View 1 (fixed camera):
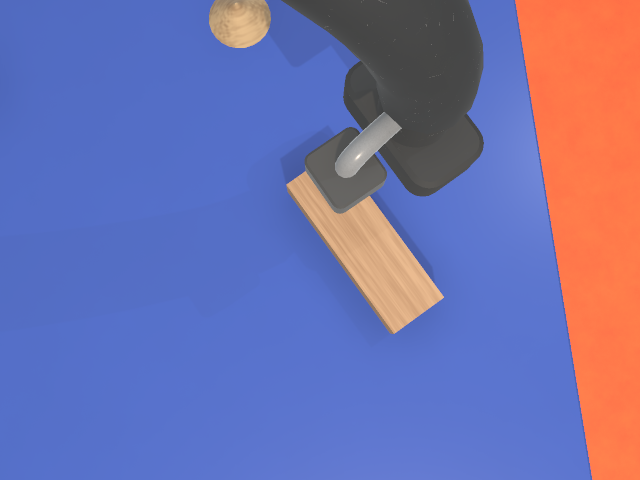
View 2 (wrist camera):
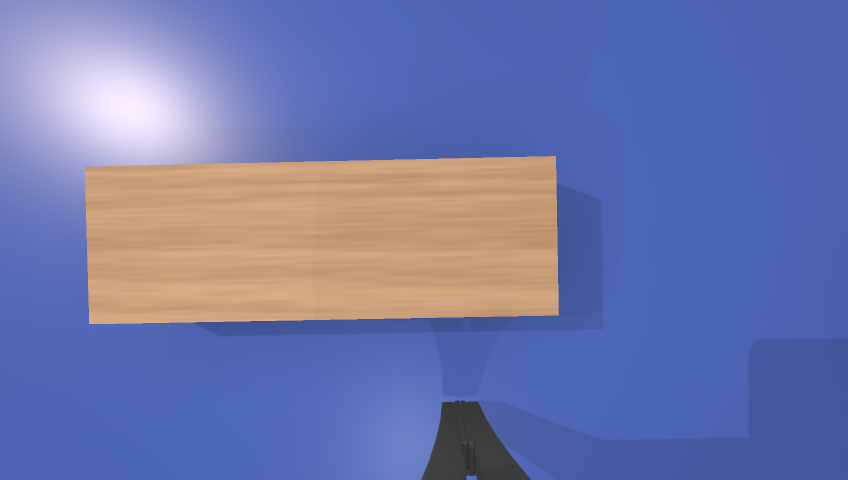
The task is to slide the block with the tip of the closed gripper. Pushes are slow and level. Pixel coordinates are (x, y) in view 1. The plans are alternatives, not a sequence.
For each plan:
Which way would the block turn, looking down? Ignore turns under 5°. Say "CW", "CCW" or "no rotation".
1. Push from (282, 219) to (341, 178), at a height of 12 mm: CW
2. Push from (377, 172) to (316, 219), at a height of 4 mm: CCW
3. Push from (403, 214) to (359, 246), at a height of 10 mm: no rotation
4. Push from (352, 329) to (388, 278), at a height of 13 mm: CCW
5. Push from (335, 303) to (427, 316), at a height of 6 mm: CCW
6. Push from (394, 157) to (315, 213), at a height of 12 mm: CCW
